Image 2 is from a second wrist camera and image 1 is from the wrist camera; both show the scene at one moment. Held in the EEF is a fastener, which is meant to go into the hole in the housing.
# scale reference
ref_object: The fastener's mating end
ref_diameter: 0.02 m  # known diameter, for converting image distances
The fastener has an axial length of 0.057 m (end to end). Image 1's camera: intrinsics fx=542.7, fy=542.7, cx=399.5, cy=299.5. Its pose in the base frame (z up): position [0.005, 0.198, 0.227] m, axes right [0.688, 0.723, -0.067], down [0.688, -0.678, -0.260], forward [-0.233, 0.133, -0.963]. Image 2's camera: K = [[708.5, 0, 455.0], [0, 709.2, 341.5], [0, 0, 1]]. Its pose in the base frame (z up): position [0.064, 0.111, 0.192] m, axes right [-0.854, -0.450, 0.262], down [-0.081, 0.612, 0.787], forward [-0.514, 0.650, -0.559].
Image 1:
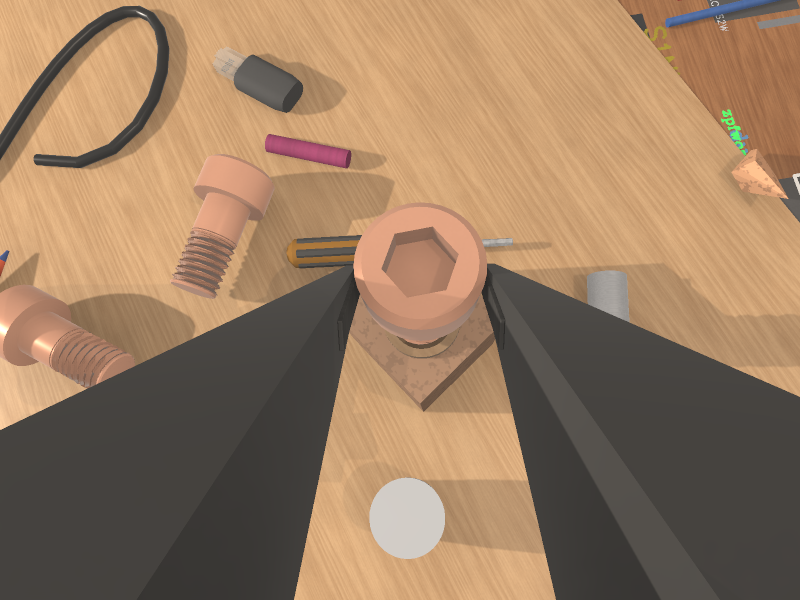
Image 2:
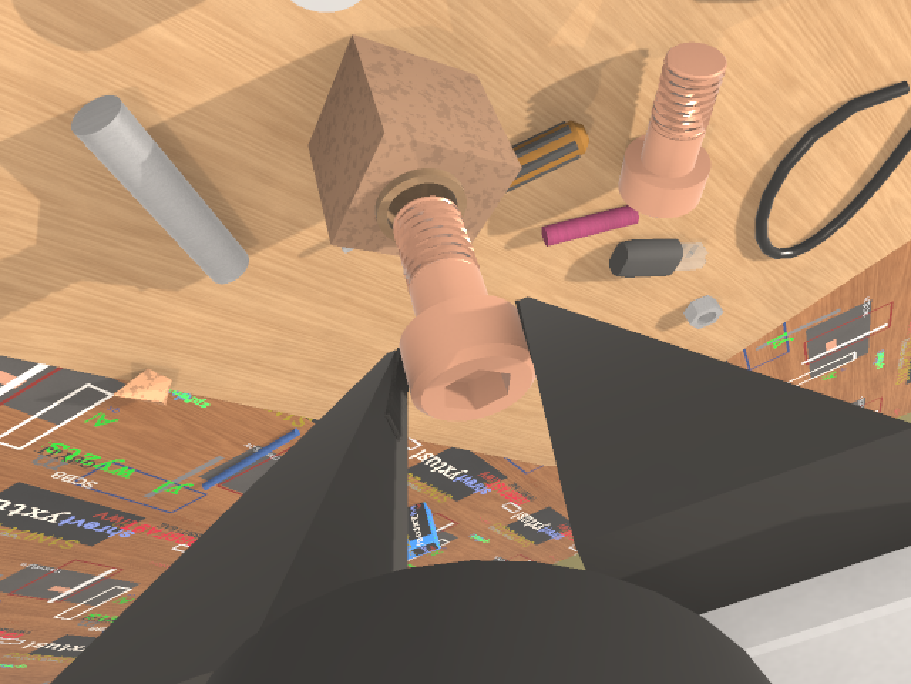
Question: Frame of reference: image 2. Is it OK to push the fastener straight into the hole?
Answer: Yes. It's lined up and straight, so guide it straight in.
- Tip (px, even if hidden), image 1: (420, 316)
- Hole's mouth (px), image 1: (421, 318)
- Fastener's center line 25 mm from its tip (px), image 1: (420, 297)
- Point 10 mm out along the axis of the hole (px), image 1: (420, 311)
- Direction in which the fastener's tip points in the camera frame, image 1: [0.04, 0.25, 0.97]
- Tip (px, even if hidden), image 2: (426, 221)
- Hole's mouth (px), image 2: (422, 211)
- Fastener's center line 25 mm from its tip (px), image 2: (446, 287)
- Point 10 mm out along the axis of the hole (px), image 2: (431, 236)
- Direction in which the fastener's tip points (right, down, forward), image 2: [-0.23, -0.79, 0.57]
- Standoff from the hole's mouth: 4 mm
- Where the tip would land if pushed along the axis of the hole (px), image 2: (423, 211)
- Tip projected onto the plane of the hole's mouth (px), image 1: (421, 318)
